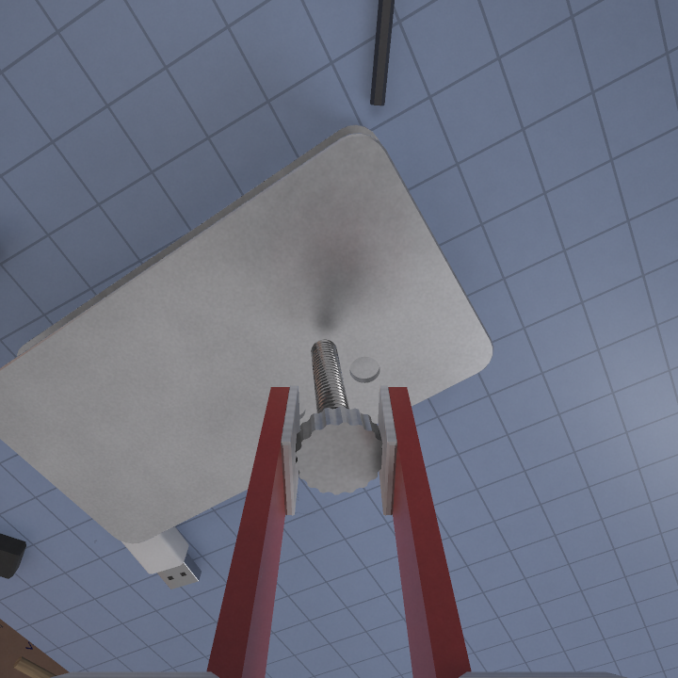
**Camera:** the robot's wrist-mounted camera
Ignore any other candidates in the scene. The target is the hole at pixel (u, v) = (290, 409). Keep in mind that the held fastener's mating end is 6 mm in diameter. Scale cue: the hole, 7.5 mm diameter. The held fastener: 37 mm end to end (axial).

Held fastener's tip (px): [323, 350]
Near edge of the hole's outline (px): [292, 397]
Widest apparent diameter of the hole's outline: 29 px
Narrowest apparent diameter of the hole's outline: 24 px
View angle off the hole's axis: 35°
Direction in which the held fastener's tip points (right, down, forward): [-0.10, -0.44, 0.89]
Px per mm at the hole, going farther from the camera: 3.3
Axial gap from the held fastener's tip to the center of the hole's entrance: 7 mm
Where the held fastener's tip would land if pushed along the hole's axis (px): [324, 336]
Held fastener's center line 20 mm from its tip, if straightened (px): [321, 400]
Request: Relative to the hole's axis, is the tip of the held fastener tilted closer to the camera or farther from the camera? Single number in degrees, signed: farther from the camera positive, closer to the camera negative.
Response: 1
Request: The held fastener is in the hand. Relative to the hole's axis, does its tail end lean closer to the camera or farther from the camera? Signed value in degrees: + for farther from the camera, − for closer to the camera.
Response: -1
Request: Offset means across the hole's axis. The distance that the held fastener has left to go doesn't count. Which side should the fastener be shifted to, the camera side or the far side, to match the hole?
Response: The far side, 22 mm.
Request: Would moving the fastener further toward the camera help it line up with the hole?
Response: No
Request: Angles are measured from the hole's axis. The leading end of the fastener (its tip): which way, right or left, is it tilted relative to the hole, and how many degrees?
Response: Left, 5°
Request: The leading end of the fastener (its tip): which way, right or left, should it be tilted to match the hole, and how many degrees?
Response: Right, 5°
